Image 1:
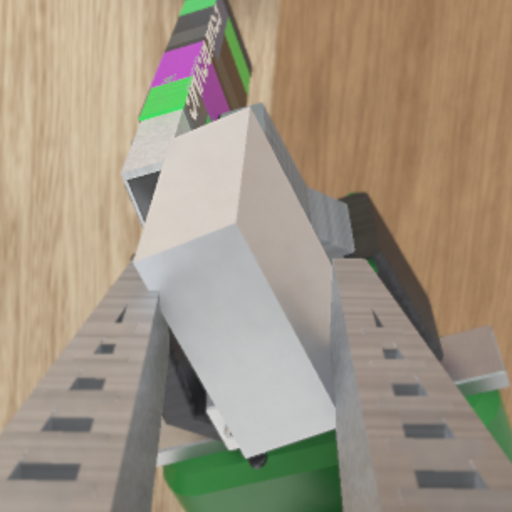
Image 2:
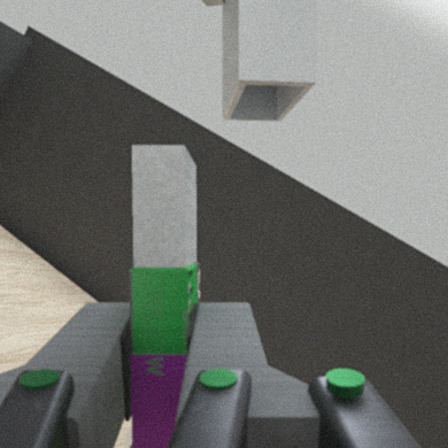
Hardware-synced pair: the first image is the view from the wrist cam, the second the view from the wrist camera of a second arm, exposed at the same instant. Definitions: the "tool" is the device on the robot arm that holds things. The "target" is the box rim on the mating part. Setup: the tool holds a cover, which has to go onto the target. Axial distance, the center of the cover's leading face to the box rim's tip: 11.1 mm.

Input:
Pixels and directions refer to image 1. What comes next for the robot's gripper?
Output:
Twist the cover 6.7° clockwise, as seen from its tail end. Shift the cover 12.5 mm left and 14.5 mm away from the camera. Then push it straight on.

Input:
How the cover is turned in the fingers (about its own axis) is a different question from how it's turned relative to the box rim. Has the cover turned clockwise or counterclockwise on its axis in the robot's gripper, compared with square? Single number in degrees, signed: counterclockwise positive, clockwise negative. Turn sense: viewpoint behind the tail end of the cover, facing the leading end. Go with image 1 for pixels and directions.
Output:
+26.0
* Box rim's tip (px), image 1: [170, 230]
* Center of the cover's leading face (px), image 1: [253, 204]
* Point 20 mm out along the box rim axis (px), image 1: [151, 306]
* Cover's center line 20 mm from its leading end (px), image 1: [246, 285]
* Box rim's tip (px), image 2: [167, 157]
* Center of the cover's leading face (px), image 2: [263, 104]
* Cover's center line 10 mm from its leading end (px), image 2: [263, 52]
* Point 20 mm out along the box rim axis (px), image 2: [166, 45]
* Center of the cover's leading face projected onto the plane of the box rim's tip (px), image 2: [263, 162]
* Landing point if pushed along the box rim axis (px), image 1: [256, 168]
